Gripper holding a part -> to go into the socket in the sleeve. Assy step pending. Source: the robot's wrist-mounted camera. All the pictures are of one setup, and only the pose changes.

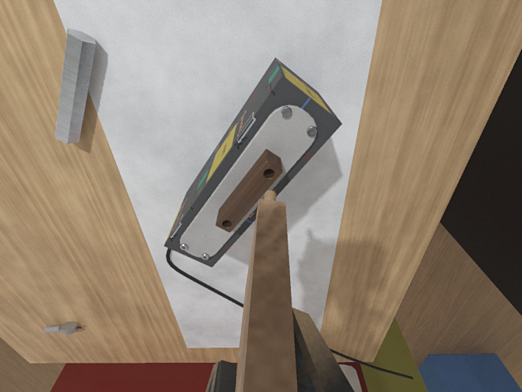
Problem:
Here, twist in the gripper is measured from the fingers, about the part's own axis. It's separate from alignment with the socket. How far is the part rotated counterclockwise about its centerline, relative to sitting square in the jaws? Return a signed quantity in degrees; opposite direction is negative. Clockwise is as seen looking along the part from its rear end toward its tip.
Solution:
28
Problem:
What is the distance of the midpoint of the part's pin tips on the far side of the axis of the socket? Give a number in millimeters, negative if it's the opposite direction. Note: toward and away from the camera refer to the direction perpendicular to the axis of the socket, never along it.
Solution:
1

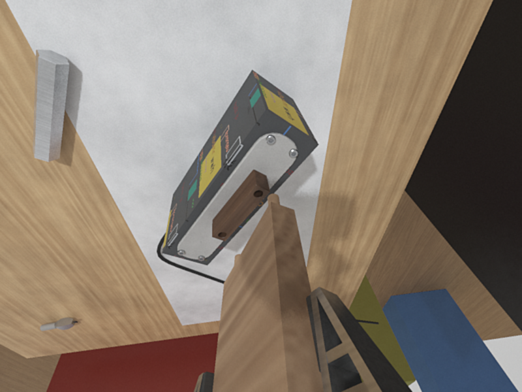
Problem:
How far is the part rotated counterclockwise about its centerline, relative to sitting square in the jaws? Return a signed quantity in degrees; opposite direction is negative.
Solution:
12
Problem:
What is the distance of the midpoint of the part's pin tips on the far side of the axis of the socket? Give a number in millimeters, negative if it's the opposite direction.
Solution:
-21

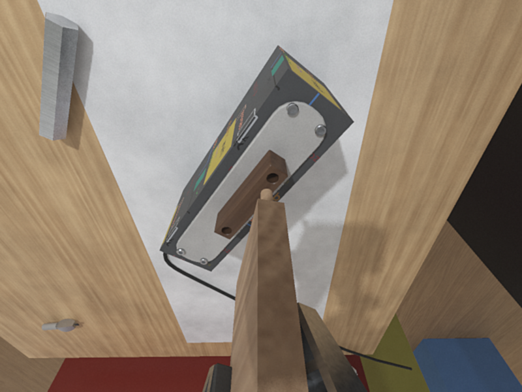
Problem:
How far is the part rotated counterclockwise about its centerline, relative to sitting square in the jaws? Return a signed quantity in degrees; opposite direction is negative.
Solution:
24
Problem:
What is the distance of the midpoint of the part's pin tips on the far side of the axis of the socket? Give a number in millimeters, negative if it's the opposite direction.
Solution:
4

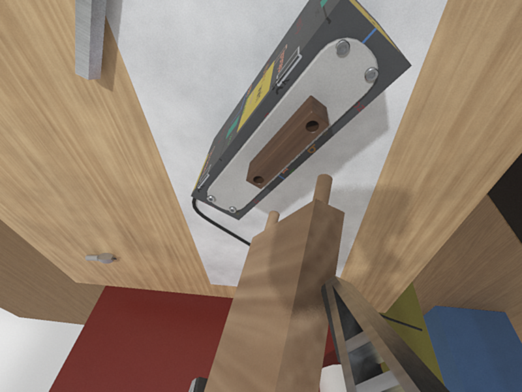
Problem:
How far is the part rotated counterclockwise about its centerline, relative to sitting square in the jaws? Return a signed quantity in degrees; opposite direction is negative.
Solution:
10
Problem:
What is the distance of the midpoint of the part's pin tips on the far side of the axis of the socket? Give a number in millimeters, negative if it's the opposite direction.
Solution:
-1

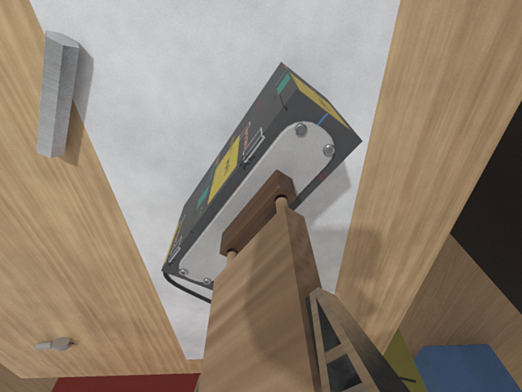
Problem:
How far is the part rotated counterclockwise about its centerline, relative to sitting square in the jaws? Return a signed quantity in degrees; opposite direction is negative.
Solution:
0
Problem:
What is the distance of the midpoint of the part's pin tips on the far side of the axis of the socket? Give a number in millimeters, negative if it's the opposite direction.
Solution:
0

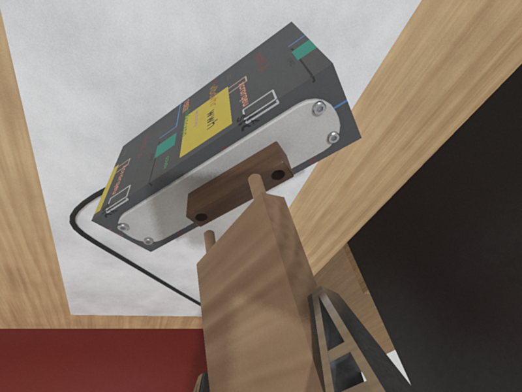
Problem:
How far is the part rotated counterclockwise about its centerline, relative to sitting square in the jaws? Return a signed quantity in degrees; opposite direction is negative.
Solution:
5
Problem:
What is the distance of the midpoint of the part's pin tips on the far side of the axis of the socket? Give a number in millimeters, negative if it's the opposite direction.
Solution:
1

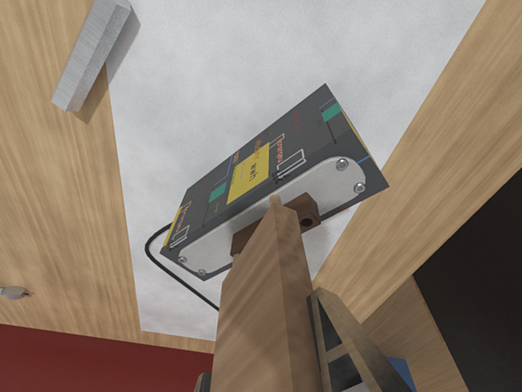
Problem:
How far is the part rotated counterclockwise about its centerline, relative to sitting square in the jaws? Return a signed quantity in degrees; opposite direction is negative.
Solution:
10
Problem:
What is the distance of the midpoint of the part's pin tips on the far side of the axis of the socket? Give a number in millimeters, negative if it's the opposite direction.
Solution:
-10

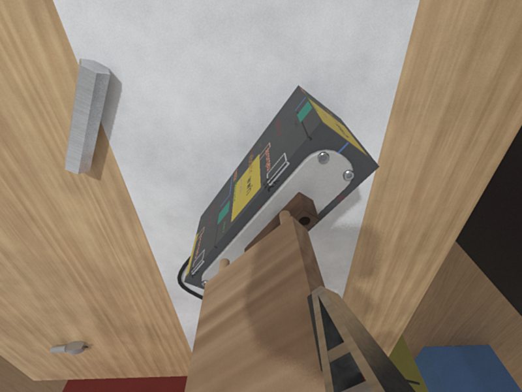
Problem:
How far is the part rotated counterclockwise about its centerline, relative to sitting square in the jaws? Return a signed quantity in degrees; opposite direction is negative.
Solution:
-11
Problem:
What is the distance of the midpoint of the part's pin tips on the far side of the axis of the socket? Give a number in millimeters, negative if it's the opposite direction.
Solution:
-9
